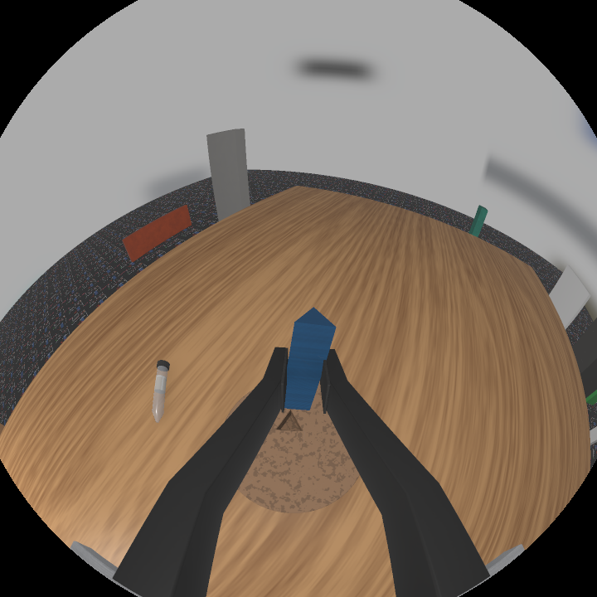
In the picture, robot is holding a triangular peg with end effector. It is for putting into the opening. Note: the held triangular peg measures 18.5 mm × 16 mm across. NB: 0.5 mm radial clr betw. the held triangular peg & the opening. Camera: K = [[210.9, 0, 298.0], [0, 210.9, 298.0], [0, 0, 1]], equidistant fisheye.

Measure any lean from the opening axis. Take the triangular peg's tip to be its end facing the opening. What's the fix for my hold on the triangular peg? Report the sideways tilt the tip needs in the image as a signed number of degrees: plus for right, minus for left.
8°
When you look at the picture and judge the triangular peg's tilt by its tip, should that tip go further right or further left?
The tip should go further right.
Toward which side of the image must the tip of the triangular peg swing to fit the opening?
Right
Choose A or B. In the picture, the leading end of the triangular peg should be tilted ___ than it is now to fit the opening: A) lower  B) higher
B
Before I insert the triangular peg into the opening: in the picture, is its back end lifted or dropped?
Lifted
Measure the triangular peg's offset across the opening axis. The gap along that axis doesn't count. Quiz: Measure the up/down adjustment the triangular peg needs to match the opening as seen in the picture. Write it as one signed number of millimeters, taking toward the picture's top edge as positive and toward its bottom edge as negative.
-6 mm
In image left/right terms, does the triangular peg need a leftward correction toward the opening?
Yes
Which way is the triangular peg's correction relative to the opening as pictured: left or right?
Left
